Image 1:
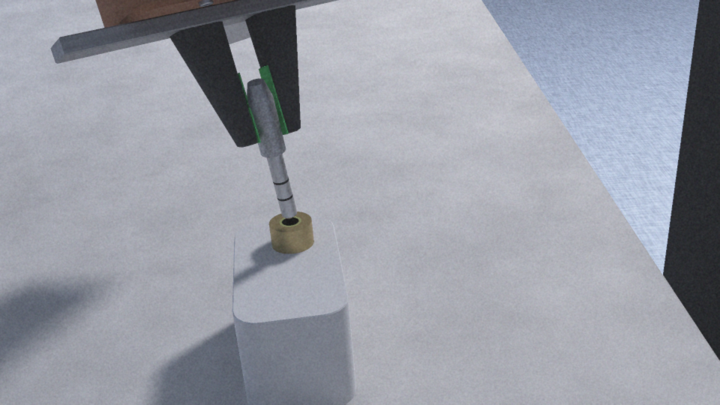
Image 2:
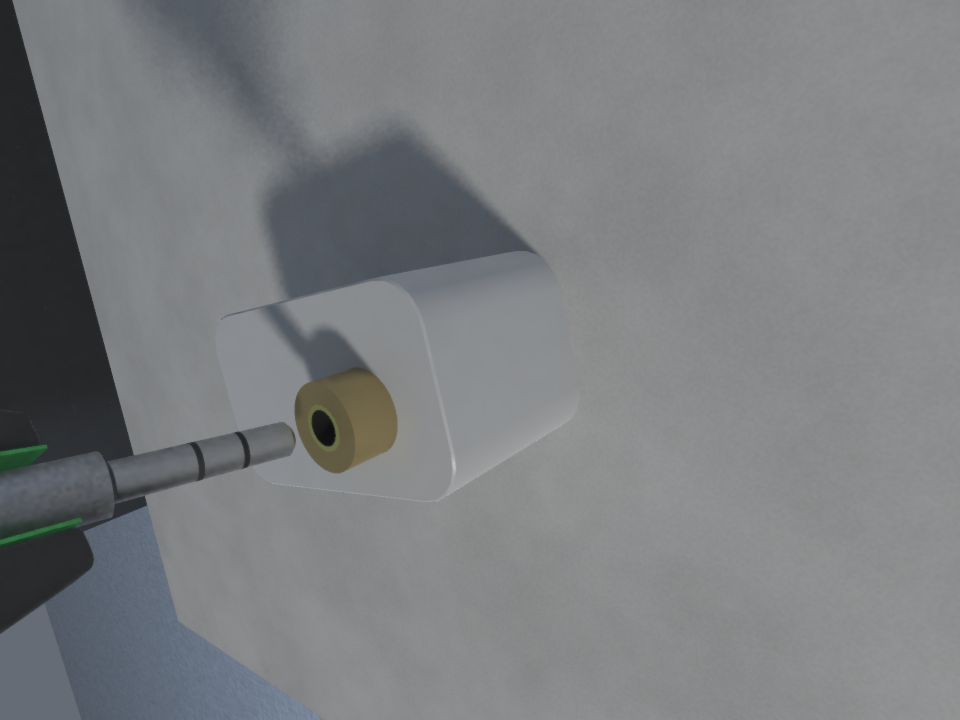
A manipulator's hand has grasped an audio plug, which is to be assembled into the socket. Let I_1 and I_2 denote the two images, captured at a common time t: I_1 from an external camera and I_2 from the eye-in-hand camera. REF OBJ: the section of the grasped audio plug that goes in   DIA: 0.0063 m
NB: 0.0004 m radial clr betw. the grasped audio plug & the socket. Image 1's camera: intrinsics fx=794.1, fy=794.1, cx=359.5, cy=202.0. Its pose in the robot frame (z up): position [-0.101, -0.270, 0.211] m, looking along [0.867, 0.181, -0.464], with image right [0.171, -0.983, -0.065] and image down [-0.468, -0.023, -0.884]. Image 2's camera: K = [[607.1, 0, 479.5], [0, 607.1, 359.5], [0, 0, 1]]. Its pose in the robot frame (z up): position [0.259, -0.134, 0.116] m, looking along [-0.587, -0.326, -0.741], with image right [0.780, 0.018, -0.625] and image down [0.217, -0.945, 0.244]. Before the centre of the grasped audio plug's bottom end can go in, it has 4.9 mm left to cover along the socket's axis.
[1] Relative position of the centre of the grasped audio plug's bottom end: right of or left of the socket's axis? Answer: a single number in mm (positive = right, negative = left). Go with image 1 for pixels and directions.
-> 0.1

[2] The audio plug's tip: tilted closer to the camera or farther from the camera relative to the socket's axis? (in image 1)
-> Farther

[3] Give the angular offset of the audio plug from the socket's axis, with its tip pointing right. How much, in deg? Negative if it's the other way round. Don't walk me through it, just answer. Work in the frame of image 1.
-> 6

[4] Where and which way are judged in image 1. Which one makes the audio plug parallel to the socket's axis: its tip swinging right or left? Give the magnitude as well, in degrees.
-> Left, 6 degrees

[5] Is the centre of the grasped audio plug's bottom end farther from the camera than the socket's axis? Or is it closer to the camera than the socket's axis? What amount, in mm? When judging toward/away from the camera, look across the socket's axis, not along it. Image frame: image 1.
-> Closer, 3.9 mm

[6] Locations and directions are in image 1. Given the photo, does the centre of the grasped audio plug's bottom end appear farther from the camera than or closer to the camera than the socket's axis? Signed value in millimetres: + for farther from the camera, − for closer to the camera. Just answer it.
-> -3.9
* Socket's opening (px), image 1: (290, 221)
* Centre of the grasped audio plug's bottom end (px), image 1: (289, 215)
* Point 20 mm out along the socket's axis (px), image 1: (285, 177)
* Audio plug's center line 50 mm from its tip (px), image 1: (261, 104)
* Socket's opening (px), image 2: (323, 428)
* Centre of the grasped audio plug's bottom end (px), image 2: (289, 437)
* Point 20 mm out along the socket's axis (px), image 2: (220, 469)
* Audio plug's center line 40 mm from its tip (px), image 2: (19, 505)
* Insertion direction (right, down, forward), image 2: [0.63, -0.24, 0.74]
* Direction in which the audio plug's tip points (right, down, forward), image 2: [0.69, -0.14, 0.71]
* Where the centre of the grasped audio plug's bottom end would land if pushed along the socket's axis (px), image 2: (311, 429)
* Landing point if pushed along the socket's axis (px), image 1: (291, 226)
